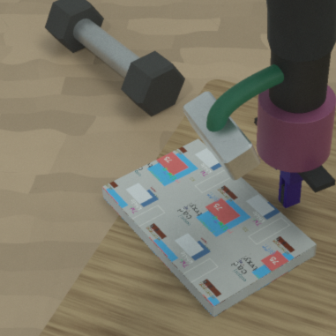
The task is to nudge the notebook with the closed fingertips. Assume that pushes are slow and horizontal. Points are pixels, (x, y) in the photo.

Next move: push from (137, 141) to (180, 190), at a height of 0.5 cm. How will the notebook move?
It slides along with almost no turn.
